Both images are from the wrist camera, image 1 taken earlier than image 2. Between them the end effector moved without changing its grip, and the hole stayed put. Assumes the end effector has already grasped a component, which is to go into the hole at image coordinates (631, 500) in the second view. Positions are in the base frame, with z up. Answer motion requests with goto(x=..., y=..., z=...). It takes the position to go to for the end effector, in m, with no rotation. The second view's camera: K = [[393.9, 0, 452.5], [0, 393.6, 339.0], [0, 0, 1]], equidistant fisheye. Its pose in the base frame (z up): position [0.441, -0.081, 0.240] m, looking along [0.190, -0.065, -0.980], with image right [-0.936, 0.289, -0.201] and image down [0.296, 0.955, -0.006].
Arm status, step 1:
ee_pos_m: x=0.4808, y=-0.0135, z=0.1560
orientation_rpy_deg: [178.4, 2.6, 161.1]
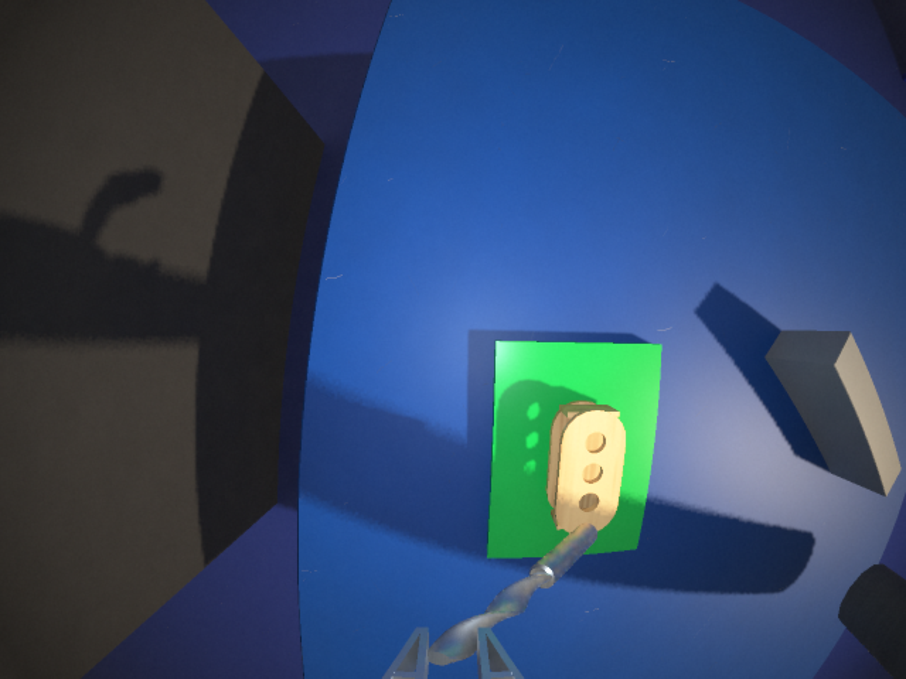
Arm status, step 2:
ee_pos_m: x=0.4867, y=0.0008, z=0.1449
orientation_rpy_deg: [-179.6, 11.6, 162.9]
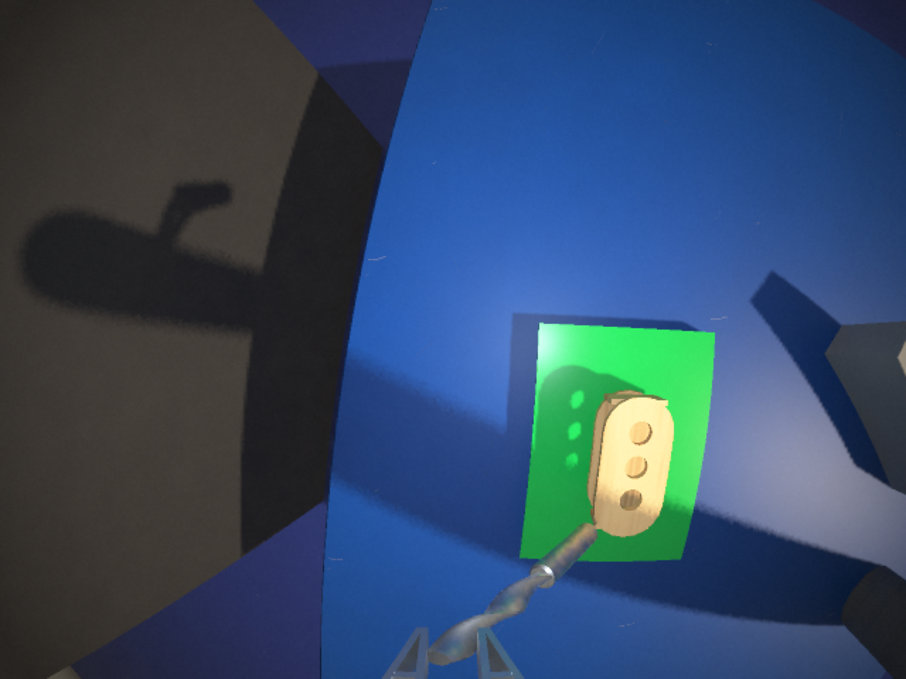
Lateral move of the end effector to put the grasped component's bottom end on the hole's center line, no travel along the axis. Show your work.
Now at x=0.4867, y=0.0008, z=0.1449
Move by x=-0.0261, y=-0.0035, z=0.0000
x: 0.4867 - 0.0261 = 0.4606
y: 0.0008 - 0.0035 = -0.0027
z: 0.1449 + 0.0000 = 0.1449
Answer: goto(x=0.4606, y=-0.0027, z=0.1449)
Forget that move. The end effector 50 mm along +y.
goto(x=0.4867, y=0.0508, z=0.1449)
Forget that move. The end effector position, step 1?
x=0.4808, y=-0.0135, z=0.1560
